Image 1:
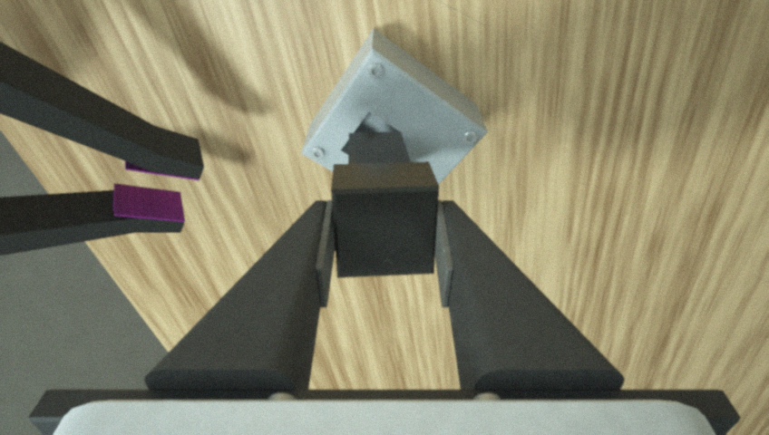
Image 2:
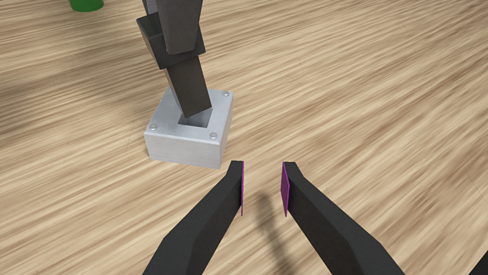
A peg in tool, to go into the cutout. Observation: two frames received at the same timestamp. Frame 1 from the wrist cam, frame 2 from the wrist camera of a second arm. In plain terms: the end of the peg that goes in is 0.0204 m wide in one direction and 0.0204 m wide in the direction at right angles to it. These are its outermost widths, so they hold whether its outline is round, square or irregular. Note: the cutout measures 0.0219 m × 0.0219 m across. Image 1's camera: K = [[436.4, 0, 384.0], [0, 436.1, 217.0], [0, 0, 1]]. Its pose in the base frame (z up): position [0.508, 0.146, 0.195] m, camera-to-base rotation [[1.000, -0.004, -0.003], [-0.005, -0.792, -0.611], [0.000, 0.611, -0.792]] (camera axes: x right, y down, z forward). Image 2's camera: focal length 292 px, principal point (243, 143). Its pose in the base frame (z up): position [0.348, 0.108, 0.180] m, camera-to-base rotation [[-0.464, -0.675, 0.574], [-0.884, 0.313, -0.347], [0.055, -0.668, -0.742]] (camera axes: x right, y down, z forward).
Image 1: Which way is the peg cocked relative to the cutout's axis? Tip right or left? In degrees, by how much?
left, 3°

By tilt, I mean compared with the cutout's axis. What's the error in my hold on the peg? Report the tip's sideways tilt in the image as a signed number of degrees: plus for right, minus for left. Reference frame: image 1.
-3°

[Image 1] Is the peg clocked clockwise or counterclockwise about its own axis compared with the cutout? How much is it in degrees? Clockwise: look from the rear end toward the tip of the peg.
counterclockwise, 35°

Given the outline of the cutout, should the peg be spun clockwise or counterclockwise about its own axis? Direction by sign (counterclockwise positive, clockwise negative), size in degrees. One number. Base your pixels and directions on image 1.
-35

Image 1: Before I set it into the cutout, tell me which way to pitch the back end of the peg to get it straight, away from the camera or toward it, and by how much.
Away from the camera by 10°

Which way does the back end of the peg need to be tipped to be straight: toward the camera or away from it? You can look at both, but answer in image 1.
The back end needs to be tipped away from the camera.
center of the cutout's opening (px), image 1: (375, 145)
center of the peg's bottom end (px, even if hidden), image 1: (375, 155)
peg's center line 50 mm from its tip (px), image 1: (382, 212)
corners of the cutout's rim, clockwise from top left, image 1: (369, 111), (412, 139), (382, 175), (340, 150)
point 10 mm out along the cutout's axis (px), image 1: (375, 156)
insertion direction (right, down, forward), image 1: [0.00, -0.61, 0.79]
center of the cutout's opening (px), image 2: (195, 115)
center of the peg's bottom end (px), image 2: (194, 106)
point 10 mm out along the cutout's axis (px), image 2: (194, 105)
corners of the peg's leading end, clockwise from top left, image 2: (178, 104), (200, 94), (210, 108), (186, 118)
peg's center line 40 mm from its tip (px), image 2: (178, 57)
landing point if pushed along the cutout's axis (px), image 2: (195, 116)
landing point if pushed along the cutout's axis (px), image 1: (375, 143)

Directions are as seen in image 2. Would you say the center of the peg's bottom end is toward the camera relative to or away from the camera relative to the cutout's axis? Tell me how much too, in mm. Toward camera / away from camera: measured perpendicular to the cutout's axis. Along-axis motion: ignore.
toward, 0.3 mm
